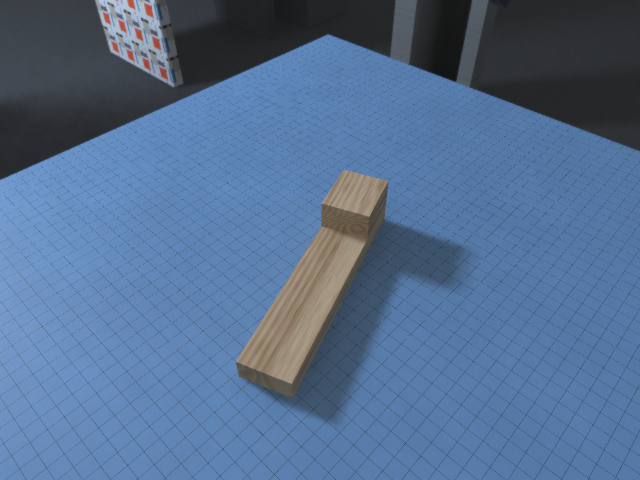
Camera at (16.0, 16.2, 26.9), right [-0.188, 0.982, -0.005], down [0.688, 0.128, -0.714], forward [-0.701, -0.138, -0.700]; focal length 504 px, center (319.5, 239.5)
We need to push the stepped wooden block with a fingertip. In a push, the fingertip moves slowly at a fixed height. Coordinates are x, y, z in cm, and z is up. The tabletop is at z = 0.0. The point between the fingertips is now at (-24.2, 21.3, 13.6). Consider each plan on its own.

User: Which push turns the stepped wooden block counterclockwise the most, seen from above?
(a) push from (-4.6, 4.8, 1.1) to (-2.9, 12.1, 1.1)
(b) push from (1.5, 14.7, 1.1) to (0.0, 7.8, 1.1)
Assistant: (a)

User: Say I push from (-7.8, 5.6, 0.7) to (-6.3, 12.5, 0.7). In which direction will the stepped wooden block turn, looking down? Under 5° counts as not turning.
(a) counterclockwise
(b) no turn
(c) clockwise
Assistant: a

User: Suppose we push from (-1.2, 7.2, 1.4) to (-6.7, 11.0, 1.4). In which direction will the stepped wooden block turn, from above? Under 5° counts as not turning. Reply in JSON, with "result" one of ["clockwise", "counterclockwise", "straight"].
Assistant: {"result": "counterclockwise"}

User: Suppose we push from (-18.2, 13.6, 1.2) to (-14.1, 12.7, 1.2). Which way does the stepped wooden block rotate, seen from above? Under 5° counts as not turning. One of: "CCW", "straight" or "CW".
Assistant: straight

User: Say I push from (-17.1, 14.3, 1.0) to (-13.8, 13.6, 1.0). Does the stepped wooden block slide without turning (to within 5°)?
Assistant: Yes.

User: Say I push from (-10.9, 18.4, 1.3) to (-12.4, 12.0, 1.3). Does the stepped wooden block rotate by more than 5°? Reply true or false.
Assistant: true
